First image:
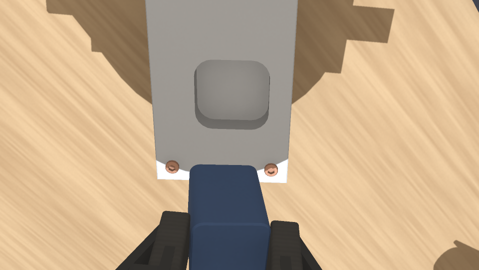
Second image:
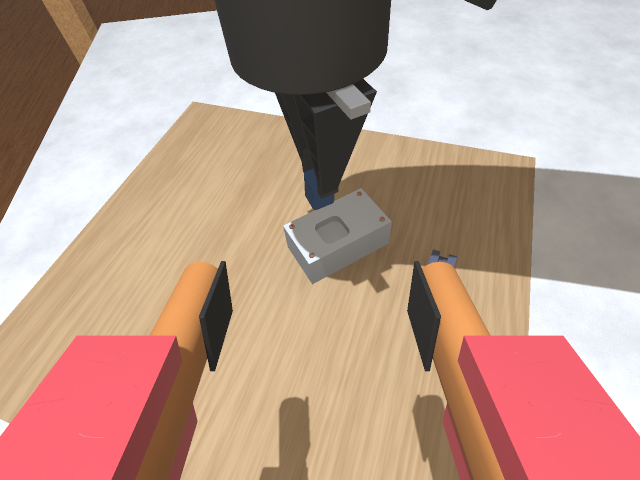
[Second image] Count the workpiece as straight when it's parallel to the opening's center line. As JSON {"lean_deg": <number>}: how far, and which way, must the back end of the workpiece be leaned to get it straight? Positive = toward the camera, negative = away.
{"lean_deg": -7}
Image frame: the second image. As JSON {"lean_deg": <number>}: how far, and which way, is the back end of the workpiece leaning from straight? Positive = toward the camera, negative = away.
{"lean_deg": 7}
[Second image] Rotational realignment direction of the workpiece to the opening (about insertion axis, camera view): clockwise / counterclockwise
counterclockwise
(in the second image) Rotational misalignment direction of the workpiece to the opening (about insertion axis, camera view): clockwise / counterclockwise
clockwise
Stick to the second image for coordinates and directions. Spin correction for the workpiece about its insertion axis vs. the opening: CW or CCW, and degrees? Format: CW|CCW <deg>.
CCW 4
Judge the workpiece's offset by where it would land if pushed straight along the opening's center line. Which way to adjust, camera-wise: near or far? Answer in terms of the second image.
Far.
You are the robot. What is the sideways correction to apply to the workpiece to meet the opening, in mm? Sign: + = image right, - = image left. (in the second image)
+7.6 mm
